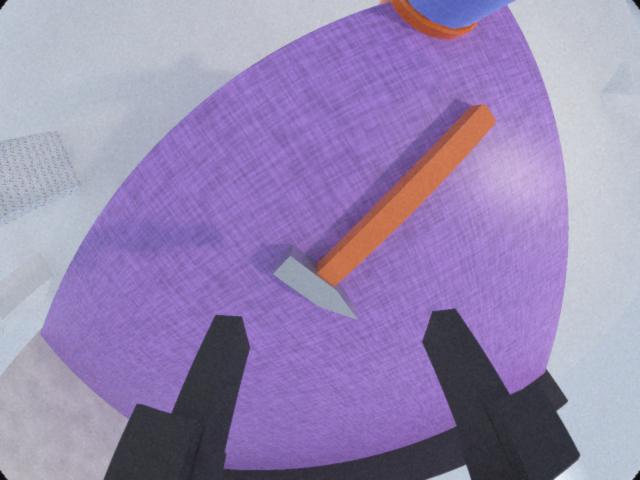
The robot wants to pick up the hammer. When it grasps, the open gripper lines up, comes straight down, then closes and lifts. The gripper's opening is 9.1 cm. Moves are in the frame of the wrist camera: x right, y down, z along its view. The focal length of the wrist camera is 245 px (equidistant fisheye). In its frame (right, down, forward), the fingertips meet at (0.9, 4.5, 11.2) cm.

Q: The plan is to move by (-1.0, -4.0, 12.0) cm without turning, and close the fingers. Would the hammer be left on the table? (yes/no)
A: yes

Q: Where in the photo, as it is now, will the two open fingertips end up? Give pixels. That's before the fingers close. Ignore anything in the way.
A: (272, 245) and (366, 245)

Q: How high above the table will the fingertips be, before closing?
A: 0.5 cm
